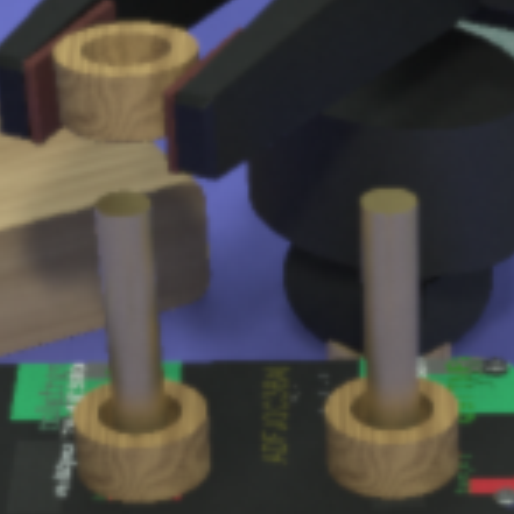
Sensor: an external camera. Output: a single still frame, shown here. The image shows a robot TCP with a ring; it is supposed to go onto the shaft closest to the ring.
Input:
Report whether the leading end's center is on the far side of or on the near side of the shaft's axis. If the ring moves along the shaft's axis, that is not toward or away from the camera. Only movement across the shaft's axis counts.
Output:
far side

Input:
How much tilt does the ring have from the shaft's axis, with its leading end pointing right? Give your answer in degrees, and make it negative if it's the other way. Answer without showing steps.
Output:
0

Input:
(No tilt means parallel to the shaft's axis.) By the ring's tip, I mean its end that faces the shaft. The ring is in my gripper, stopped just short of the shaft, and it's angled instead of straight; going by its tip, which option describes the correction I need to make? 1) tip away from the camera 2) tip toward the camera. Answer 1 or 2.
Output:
1

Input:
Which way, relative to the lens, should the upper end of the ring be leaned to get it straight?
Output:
Toward the lens
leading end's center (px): (131, 116)
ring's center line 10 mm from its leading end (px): (126, 53)
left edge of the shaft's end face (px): (94, 205)
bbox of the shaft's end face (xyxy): [94, 191, 150, 217]
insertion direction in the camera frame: [-0.01, 0.76, 0.65]
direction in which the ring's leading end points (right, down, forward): [0.01, 0.80, 0.60]

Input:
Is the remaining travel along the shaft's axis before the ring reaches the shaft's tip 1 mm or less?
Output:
no
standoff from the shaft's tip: 12.5 mm
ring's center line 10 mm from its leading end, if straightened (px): (127, 55)
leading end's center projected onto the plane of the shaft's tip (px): (137, 190)
